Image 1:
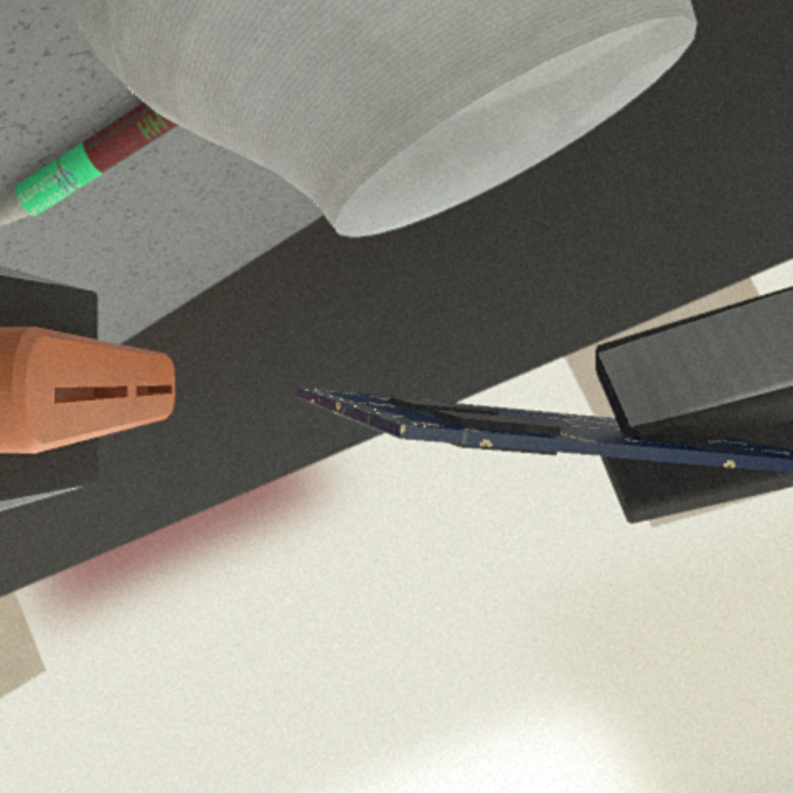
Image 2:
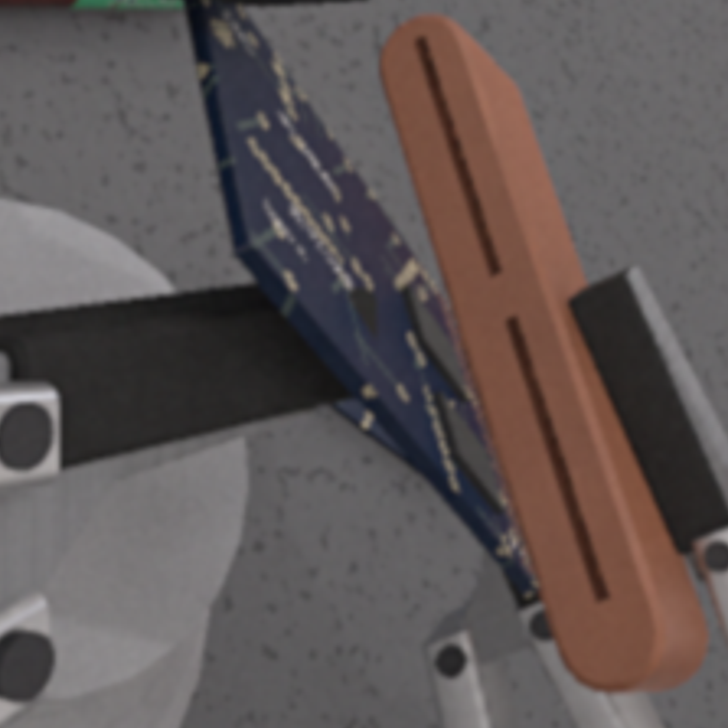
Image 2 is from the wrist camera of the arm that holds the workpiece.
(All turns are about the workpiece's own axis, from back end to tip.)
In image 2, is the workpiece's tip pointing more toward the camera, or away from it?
away
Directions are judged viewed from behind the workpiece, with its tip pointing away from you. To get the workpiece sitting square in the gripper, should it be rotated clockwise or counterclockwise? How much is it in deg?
clockwise, 32 deg
